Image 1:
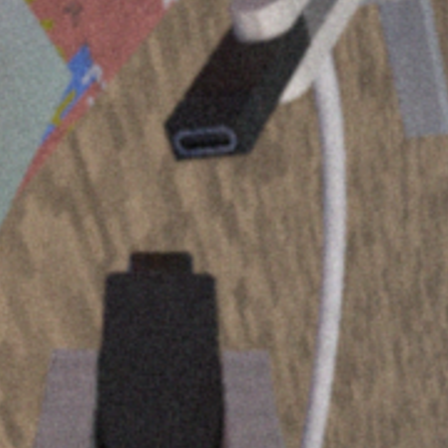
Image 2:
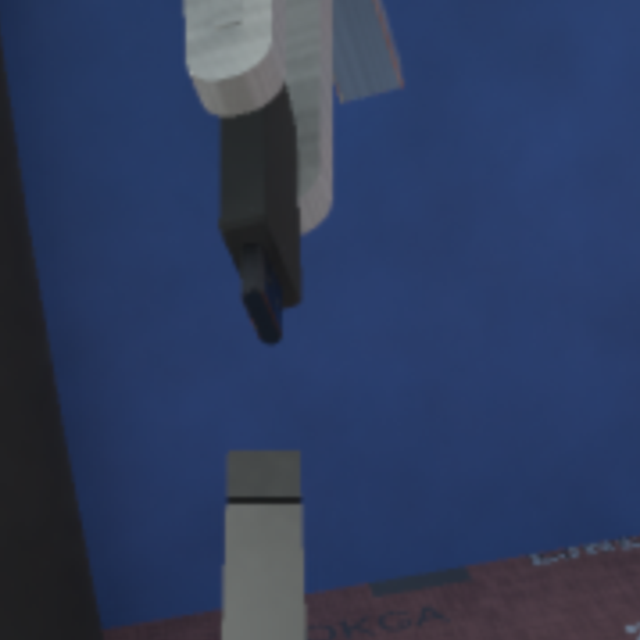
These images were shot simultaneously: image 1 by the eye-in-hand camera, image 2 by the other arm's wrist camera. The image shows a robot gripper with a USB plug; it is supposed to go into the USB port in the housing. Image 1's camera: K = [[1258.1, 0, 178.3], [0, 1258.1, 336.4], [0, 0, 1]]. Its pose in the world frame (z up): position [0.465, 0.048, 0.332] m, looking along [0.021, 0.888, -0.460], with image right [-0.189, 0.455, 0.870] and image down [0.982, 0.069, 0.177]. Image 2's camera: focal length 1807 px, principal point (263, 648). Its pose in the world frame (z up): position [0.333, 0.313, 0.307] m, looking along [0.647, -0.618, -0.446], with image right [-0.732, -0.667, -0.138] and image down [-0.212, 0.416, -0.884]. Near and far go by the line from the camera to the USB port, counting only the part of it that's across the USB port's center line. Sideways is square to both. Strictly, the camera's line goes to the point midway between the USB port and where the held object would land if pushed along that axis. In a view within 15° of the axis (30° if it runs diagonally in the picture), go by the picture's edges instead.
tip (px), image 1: (160, 258)
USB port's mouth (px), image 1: (205, 141)
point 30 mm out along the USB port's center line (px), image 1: (131, 259)
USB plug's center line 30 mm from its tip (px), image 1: (159, 406)
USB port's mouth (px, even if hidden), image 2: (263, 508)
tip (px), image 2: (262, 318)
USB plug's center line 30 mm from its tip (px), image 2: (259, 121)
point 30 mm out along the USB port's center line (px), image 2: (263, 355)
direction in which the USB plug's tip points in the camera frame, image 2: [0.01, 0.83, -0.56]
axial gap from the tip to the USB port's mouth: 30.0 mm
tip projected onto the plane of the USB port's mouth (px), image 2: (261, 468)
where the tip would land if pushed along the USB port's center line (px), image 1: (231, 139)
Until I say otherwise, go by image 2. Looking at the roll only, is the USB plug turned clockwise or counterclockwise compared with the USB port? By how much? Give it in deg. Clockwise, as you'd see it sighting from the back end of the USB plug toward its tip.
clockwise, 18°
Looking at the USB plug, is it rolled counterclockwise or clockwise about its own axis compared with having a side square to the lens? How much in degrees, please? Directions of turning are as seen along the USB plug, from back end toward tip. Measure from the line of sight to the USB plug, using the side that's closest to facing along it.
clockwise, 17°
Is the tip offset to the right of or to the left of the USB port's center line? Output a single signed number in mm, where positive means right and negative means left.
-0.2
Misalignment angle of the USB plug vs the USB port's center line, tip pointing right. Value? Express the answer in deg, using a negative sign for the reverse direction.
+1
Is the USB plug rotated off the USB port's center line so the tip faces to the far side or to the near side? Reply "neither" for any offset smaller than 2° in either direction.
far side
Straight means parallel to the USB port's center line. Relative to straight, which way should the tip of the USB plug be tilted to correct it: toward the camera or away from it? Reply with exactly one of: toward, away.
toward
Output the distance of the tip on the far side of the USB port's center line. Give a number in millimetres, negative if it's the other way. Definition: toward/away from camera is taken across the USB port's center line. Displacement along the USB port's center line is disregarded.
-4.1
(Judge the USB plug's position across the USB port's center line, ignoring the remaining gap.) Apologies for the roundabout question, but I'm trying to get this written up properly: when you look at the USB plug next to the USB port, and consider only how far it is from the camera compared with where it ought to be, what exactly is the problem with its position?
It's too close to the camera
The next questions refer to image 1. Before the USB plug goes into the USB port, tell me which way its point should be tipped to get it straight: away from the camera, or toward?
Toward
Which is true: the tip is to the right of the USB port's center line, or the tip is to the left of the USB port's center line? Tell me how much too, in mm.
right, 3.1 mm
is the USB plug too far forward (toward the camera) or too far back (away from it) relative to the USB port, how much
too far forward, 2.7 mm
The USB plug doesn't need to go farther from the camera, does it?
Yes, it does.
